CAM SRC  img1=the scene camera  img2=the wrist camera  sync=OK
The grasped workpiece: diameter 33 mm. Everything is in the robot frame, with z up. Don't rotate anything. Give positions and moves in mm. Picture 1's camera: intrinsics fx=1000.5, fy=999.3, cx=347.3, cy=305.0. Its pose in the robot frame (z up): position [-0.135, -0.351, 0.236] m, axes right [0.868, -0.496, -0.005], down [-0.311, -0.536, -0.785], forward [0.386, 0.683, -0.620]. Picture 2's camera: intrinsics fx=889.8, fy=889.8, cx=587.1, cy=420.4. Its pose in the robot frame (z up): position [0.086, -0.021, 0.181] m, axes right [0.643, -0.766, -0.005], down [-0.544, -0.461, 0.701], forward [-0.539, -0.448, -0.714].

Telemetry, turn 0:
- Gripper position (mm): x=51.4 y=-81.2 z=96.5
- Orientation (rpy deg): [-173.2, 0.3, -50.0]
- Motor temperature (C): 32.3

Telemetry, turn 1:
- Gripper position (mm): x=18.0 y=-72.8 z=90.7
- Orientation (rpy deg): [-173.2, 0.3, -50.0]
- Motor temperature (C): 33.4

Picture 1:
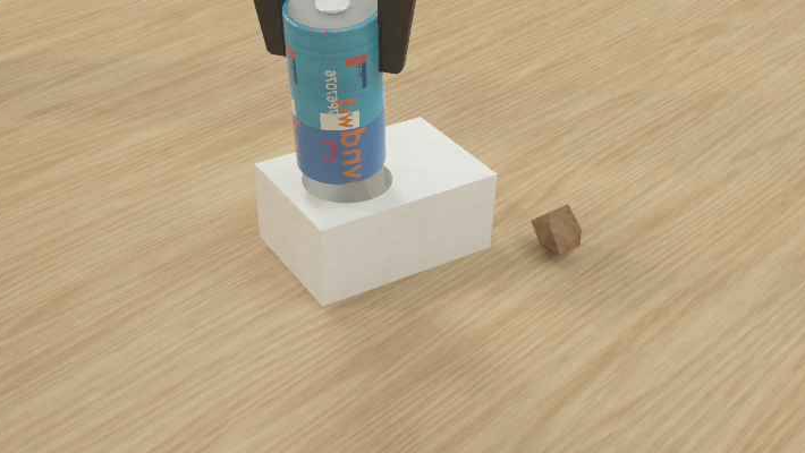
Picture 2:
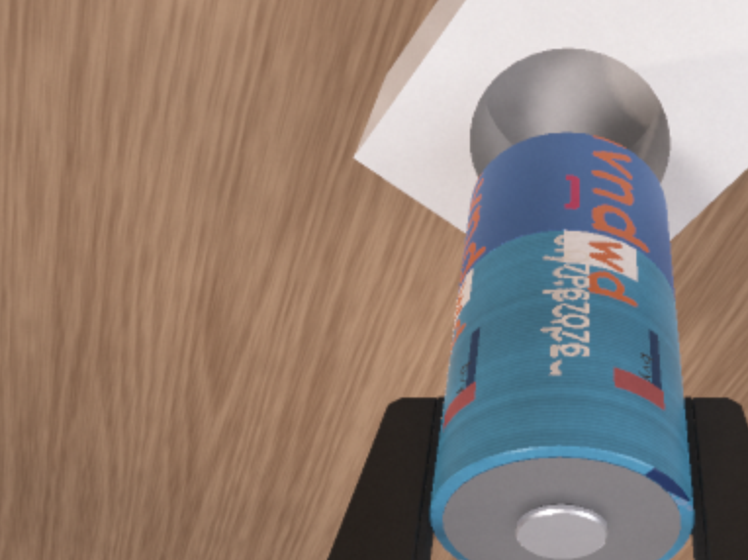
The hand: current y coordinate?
-72.8
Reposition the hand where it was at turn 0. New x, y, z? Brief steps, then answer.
Now at x=18.0 y=-72.8 z=90.7
Move by x=33.4 y=-8.4 z=5.8
x: 18.0 + 33.4 = 51.4
y: -72.8 - 8.4 = -81.2
z: 90.7 + 5.8 = 96.5
=> x=51.4 y=-81.2 z=96.5
